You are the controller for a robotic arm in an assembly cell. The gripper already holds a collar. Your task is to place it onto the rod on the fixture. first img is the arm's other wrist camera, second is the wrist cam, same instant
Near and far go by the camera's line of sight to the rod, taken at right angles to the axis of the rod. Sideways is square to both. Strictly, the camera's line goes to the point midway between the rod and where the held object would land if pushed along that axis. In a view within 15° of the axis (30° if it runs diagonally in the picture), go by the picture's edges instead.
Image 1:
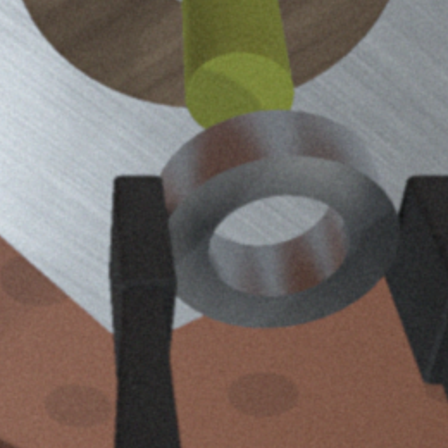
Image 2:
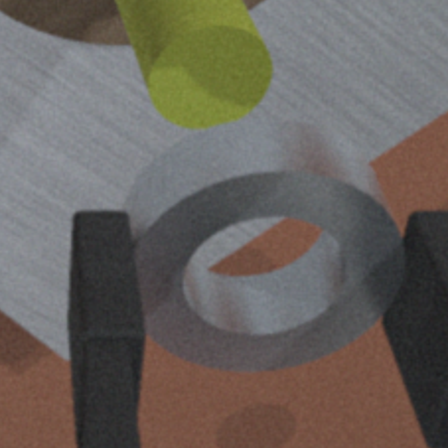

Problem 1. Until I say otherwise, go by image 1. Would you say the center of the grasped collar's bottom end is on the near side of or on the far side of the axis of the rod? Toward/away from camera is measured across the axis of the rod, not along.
near side
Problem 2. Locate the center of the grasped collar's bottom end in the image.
(265, 197)
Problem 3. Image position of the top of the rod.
(239, 96)
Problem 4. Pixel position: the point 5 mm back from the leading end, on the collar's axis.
(272, 223)
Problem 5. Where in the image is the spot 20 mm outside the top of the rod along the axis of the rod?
(248, 180)
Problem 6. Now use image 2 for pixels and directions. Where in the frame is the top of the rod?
(210, 79)
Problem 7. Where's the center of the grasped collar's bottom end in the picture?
(249, 221)
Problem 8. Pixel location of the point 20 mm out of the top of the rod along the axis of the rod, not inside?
(251, 171)
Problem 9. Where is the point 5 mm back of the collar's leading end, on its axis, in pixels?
(257, 250)
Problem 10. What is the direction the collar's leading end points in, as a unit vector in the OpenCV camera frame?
[0.00, -0.55, 0.83]
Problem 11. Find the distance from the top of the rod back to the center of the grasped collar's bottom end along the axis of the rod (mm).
26.2 mm
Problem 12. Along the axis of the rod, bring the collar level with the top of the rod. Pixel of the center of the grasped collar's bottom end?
(197, 94)
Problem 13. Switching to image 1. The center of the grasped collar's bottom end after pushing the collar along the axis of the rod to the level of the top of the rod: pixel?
(251, 84)
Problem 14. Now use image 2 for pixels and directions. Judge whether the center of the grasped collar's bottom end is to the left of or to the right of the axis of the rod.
left
